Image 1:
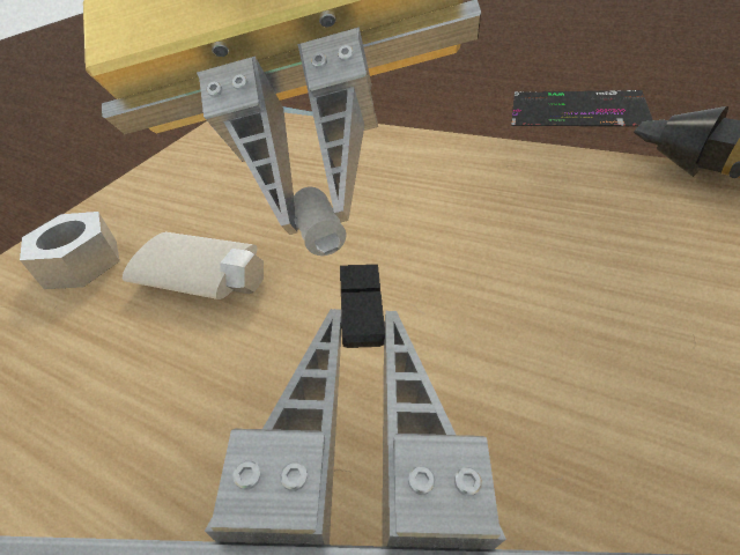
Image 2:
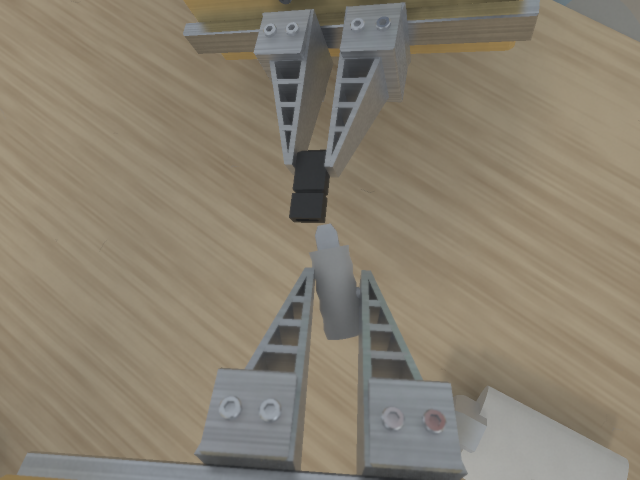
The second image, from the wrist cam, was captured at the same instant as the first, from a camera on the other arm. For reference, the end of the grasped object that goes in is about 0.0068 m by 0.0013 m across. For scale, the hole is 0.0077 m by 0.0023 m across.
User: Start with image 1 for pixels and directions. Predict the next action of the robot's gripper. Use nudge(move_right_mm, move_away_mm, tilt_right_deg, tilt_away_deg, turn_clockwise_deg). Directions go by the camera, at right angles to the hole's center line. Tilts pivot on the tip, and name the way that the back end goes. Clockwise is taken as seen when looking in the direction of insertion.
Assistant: nudge(7.3, 5.4, 13, -16, -15)
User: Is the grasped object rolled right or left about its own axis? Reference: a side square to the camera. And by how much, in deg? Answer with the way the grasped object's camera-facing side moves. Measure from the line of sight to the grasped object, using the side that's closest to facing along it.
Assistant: right, 3 degrees
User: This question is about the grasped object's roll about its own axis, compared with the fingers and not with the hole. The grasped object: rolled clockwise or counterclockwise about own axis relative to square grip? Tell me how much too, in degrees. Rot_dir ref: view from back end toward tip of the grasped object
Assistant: clockwise, 2 degrees
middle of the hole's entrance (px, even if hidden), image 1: (358, 270)
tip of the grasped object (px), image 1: (331, 250)
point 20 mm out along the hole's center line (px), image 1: (355, 221)
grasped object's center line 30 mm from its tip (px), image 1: (310, 205)
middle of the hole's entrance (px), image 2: (307, 220)
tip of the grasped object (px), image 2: (324, 224)
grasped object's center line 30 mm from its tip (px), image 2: (343, 324)
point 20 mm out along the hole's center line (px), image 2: (299, 282)
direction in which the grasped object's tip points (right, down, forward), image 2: [-0.19, -0.98, 0.04]
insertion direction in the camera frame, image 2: [0.10, -0.96, 0.25]
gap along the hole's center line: 3 mm
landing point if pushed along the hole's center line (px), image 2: (325, 215)
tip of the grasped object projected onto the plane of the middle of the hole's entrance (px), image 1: (331, 259)
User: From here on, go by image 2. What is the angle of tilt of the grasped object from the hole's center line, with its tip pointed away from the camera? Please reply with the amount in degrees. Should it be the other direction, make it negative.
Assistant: -12
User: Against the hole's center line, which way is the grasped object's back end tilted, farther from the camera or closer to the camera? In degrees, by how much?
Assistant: farther, 12 degrees
